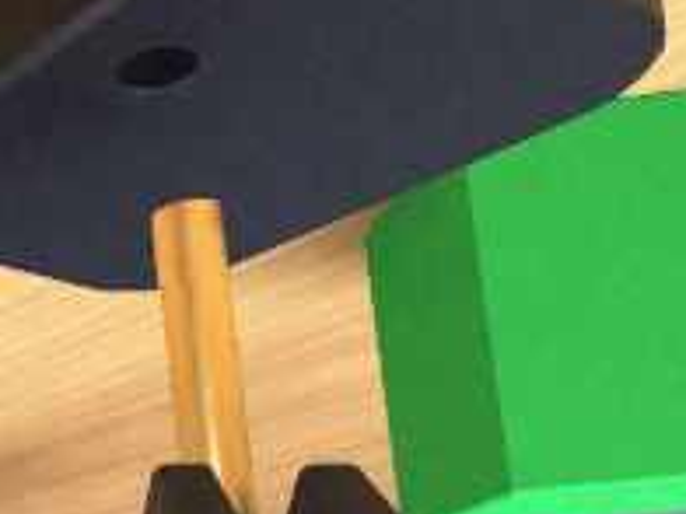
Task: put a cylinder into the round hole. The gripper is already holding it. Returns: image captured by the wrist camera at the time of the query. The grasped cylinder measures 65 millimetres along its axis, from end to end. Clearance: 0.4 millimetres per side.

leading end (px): (185,211)
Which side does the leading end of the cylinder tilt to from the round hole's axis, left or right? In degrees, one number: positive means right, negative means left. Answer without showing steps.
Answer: -3
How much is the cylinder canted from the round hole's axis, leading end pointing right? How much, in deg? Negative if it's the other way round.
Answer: -3
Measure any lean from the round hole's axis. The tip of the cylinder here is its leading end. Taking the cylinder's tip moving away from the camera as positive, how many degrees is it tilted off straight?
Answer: -6°
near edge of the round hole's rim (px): (155,50)
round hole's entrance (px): (157,70)
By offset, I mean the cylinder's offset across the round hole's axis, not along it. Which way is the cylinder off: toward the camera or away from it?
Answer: Away from the camera, 3.0 mm.
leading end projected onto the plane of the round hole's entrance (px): (178,86)
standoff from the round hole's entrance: 1.12 cm
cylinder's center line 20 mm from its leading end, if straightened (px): (197,446)
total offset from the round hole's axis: 0.34 cm
